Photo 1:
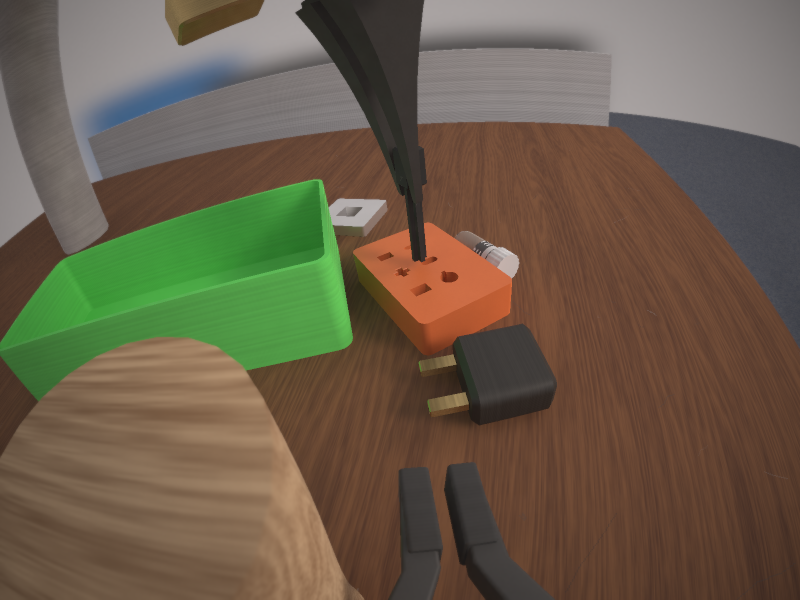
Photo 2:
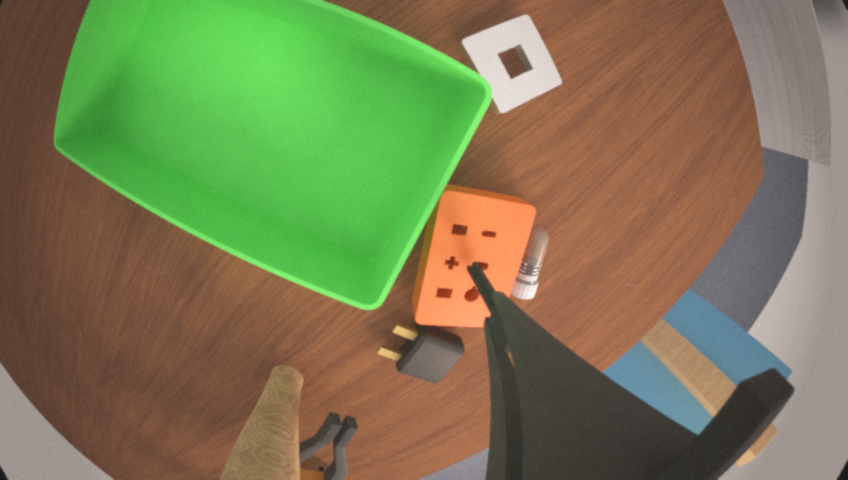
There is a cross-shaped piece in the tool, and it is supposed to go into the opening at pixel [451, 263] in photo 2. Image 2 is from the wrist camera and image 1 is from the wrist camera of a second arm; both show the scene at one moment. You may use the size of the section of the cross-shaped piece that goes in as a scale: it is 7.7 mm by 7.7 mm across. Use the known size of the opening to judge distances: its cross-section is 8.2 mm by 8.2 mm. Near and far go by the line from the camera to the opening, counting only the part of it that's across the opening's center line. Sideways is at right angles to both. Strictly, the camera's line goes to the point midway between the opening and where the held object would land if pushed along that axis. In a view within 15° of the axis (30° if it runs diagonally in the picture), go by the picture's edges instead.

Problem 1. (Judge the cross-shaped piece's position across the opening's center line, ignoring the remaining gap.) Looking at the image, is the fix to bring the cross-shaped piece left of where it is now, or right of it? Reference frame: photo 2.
The fix is to bring it left.

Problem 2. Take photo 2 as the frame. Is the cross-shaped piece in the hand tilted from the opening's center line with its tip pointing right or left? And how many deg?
1° right

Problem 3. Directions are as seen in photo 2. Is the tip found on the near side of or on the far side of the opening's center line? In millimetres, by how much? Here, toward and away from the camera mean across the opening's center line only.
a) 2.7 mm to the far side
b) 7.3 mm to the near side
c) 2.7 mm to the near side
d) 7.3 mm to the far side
d

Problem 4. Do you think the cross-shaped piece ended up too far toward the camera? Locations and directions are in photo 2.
No
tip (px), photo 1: [419, 258]
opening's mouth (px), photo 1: [401, 271]
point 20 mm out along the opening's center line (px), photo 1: [397, 240]
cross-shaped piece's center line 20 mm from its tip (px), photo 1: [416, 226]
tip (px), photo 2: [473, 267]
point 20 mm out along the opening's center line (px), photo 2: [460, 280]
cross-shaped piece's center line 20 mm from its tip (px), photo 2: [484, 286]
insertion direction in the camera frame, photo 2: [-0.13, -0.35, 0.93]
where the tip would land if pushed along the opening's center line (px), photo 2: [471, 264]
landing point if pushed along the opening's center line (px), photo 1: [420, 264]

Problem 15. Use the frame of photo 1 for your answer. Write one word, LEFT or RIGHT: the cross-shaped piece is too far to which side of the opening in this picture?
RIGHT

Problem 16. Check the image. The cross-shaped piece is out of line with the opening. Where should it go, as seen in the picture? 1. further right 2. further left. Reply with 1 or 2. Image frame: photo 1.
2
